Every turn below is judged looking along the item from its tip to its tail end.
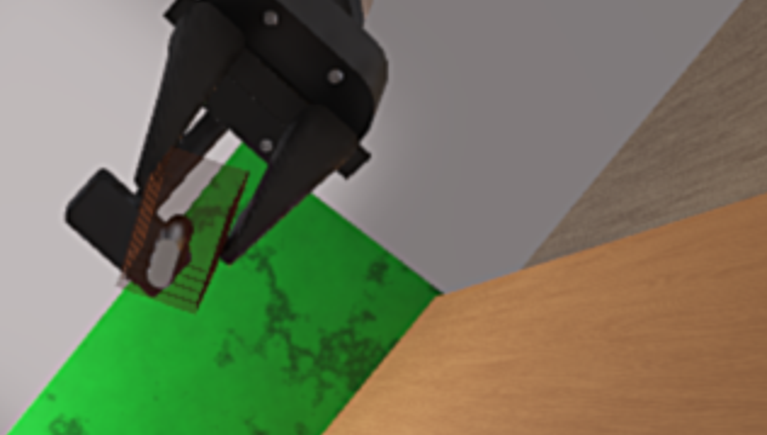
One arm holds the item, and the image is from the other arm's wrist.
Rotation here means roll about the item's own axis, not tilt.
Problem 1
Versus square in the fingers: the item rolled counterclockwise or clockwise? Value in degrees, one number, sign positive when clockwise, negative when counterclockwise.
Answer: -24
